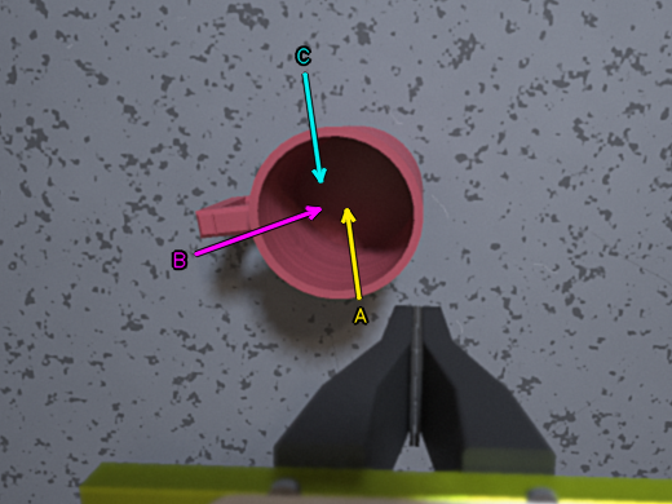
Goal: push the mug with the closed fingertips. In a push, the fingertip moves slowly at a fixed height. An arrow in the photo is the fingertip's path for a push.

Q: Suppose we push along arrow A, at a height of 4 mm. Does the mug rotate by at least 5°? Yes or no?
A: No
